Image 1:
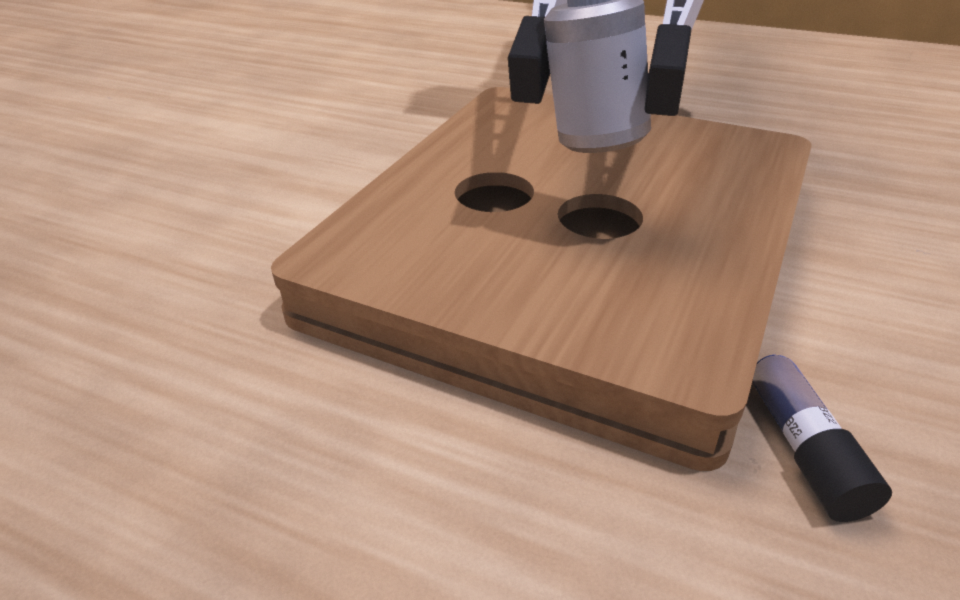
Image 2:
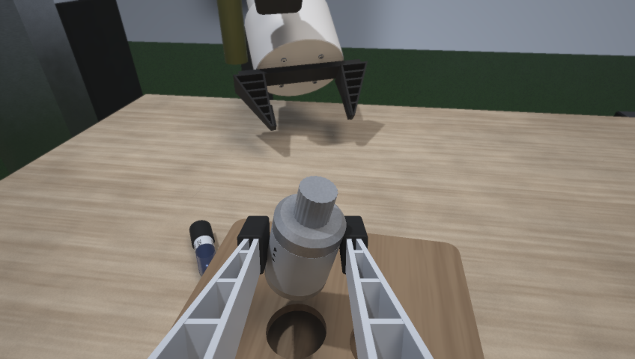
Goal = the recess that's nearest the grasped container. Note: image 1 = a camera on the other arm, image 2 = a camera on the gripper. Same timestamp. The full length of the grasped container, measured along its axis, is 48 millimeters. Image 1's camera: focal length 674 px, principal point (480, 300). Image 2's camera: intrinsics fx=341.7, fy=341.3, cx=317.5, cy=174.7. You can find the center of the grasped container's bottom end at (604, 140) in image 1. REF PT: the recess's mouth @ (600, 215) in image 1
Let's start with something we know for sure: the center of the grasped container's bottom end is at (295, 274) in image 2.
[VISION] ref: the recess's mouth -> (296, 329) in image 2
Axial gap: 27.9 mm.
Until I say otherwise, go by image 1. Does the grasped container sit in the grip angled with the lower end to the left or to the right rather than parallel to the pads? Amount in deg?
Right, 11.3°

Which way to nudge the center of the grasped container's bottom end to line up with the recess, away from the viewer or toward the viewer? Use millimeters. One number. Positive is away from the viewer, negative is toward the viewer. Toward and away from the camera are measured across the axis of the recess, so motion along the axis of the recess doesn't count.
6.0

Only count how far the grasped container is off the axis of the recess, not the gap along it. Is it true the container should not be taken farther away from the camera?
No

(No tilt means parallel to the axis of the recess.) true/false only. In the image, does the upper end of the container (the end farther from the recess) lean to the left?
true

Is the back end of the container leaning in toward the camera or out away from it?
away

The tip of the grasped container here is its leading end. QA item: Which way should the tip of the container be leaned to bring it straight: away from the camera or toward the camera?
The tip should be leaned 8.7° away from the camera.

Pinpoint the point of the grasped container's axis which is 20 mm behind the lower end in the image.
(598, 66)

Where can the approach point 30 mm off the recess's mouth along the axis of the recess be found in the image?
(609, 124)

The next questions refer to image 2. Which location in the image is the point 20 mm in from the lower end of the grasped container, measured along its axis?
(303, 243)

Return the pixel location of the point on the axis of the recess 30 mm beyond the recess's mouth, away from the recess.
(293, 282)

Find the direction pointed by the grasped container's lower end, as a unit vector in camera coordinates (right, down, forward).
[-0.20, 0.75, 0.63]

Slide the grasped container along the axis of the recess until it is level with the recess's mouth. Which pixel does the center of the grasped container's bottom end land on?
(297, 317)

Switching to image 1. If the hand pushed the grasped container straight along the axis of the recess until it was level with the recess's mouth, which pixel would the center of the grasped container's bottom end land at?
(596, 225)

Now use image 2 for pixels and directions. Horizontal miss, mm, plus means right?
0.8 mm

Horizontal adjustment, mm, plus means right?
-0.8 mm
